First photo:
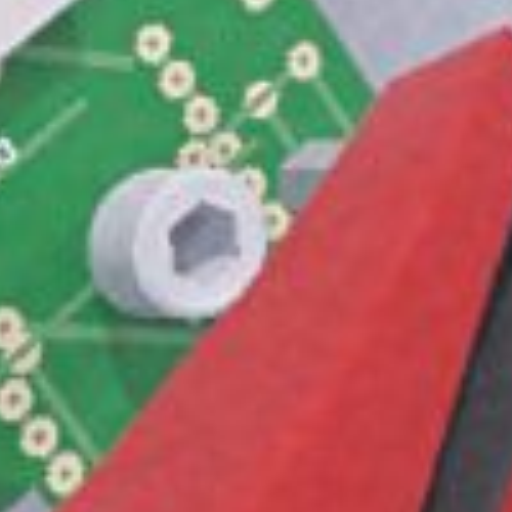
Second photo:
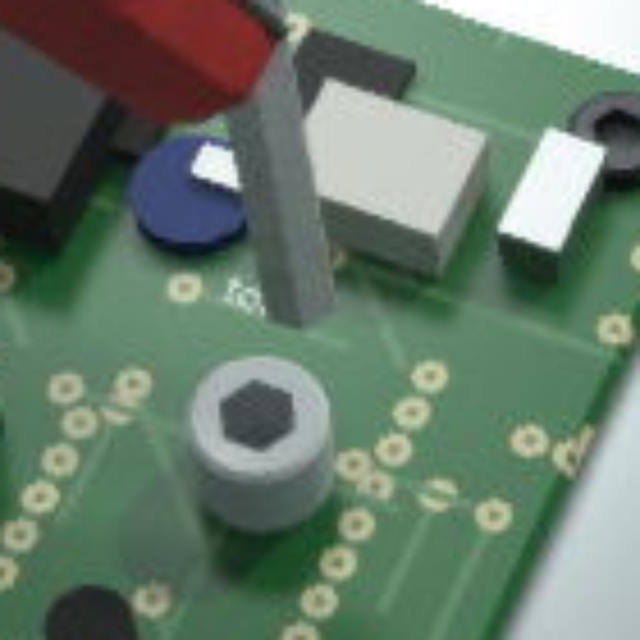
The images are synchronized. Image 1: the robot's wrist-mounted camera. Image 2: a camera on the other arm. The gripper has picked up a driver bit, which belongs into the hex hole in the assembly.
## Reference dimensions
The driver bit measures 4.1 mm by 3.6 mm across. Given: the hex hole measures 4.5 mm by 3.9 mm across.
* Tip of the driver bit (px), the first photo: [310, 182]
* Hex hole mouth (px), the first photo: [204, 243]
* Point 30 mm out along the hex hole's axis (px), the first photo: [500, 247]
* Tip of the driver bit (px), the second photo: [300, 302]
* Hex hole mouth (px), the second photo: [257, 415]
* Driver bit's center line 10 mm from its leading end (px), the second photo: [277, 183]
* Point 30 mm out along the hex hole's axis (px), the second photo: [211, 105]
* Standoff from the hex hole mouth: 10.3 mm
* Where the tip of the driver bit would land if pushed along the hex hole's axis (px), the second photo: [313, 401]
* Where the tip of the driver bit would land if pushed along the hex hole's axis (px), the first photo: [218, 184]

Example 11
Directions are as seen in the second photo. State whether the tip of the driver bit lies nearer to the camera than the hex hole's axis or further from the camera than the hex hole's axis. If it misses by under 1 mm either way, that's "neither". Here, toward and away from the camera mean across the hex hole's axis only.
neither

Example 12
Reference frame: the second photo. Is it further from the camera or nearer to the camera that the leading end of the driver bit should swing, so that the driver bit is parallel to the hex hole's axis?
Further

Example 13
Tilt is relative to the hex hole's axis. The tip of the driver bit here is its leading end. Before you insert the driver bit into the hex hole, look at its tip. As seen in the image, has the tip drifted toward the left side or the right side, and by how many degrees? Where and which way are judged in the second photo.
The right side, 2 degrees

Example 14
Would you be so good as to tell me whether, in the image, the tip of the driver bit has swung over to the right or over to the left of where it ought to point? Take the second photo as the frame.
It has swung 2° over to the right.
